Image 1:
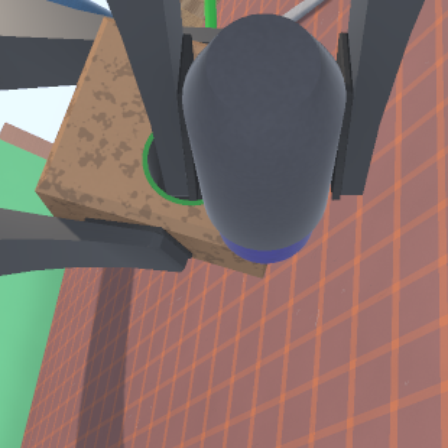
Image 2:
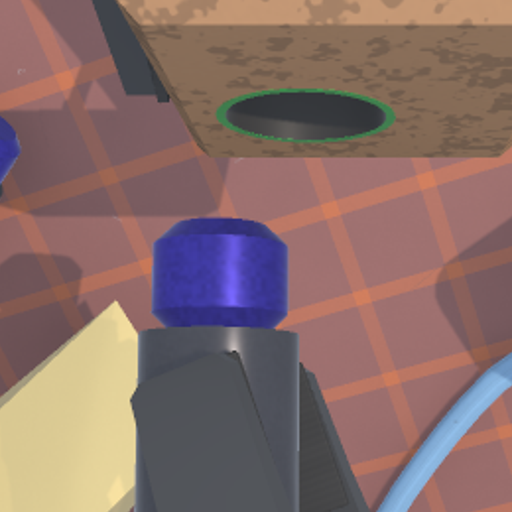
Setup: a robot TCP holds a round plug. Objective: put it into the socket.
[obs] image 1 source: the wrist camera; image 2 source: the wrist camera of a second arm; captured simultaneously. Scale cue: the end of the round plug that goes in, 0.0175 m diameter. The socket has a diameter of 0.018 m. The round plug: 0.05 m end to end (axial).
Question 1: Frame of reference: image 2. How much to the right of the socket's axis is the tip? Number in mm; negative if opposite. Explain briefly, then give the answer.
Tip at [221, 227], socket at [306, 117]
Gap along the axis ≈ 8.8 mm
Pushed straight in, it lands at [222, 160]
Its miss has a component of 82.9 px left
Scale that way ≈ 8.27 px/mm
Offset = 82.9 / 8.27 = 10.0 mm
So: -10.0
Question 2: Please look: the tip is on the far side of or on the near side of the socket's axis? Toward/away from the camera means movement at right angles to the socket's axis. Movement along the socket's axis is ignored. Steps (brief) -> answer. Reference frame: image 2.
Image 2: tip at [221, 227], socket at [306, 117]
Image 1: tip at [265, 222], socket at [192, 158]
Let g be the gap along the axis, d the offset away from image 2's camera, and s the offset to the right in image 2
s ≈ -10.0 mm
In image 2 it looks 14.1 mm out along the axis: 0.96 g + 0.29 d + 0.01 s = 14.1
In image 1 it looks 10.7 mm across the axis (right is positive): 0.82 d + 0.57 s = 10.7
Solving: g = 8.8 mm, d = 20.0 mm
So: Far side
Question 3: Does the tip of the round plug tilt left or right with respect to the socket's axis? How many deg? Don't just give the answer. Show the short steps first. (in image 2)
Tip at [221, 227]
10 mm back along its center line: [220, 303]
If it were straight, that would be at [220, 303]
The difference has a component of 0.2 px left
At about 7.81 px/mm, that's 0.2 / 7.81 = 0.0 mm
Its back end leans asin(0.0 / 10) = 0° that way
So: 0 degrees
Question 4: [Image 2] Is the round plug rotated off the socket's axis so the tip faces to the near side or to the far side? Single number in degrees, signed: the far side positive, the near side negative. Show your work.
If it were straight, the round plug would be seen about 79° from end-on
It's seen about 79° from end-on
Its back end leans 79 - 79 = 0°
So: 0
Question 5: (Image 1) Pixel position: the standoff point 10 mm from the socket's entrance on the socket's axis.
[187, 134]
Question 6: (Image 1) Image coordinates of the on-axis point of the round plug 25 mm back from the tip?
[264, 161]
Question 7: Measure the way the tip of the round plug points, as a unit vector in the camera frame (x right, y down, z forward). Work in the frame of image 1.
[0.04, 0.21, 0.98]
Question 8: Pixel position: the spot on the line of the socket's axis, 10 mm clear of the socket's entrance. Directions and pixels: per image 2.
[305, 205]
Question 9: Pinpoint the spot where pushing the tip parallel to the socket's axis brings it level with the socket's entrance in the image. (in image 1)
[265, 238]
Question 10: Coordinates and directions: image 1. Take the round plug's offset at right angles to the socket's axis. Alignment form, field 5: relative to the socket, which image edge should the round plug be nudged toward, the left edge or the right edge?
Left edge
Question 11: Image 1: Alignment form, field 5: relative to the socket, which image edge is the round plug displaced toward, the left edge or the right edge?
Right edge
